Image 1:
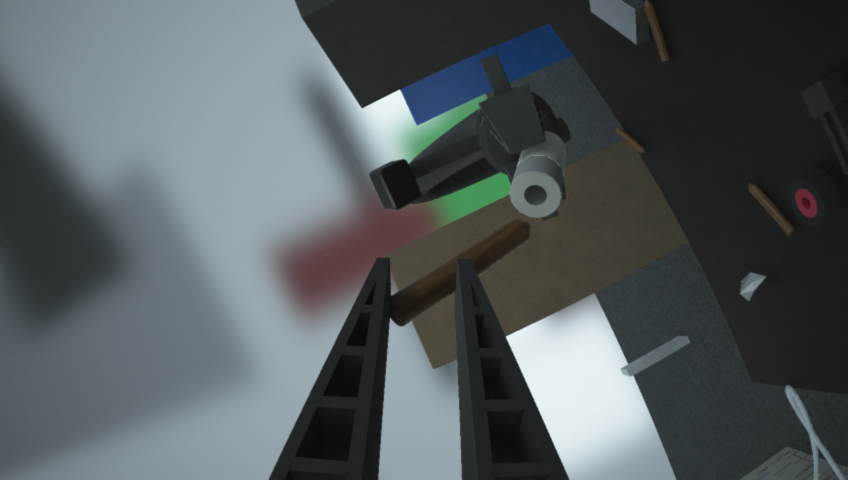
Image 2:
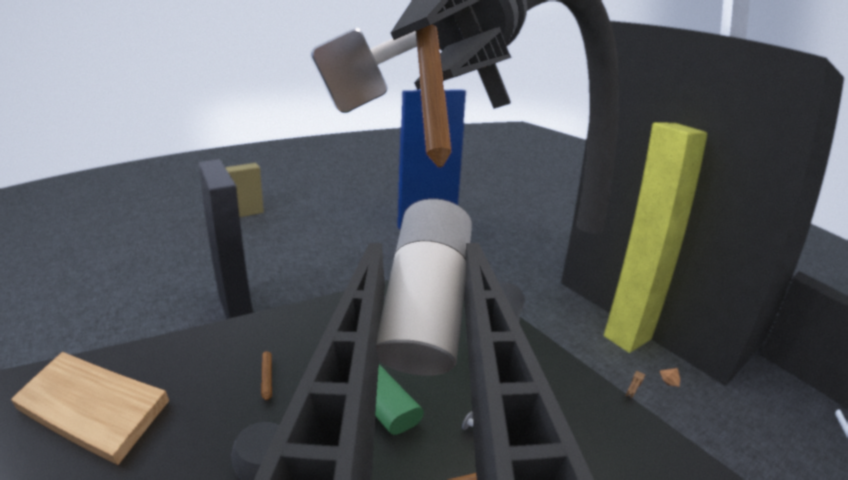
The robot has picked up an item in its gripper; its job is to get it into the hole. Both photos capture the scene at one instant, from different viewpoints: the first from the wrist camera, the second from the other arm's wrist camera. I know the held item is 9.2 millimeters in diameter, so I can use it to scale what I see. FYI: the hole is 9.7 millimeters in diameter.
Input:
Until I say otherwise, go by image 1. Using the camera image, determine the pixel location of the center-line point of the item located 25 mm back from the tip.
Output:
(483, 254)
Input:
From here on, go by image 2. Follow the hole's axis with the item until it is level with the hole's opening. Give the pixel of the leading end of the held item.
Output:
(429, 223)
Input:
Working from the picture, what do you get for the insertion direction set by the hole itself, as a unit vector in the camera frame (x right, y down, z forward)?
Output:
[-0.14, 0.77, -0.62]
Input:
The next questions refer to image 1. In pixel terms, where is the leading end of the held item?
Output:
(528, 225)
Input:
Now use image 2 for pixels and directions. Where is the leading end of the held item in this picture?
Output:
(440, 166)
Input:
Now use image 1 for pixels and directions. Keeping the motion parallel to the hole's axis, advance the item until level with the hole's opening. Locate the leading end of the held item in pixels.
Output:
(535, 189)
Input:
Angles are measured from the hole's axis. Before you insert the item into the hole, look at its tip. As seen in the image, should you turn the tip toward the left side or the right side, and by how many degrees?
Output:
The left side, 29 degrees
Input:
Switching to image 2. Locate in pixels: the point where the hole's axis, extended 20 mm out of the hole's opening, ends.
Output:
(444, 179)
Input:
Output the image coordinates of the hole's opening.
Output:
(437, 222)
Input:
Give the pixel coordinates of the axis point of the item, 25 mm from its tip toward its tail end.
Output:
(434, 106)
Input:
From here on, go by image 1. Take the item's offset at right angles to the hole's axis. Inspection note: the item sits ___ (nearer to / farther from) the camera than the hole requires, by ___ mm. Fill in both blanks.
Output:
Nearer to, 3 mm
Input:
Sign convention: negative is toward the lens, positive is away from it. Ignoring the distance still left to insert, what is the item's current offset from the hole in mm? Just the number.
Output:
-3
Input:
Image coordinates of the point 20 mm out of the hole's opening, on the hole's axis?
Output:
(530, 220)
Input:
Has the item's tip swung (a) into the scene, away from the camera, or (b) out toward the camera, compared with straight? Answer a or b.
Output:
b
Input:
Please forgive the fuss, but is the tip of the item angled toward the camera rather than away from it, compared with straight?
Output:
Yes
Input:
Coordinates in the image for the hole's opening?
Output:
(535, 195)
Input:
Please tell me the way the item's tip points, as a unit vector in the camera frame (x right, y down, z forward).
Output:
[0.73, -0.41, 0.54]
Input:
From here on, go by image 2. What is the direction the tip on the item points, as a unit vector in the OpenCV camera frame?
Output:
[0.08, 0.97, -0.21]
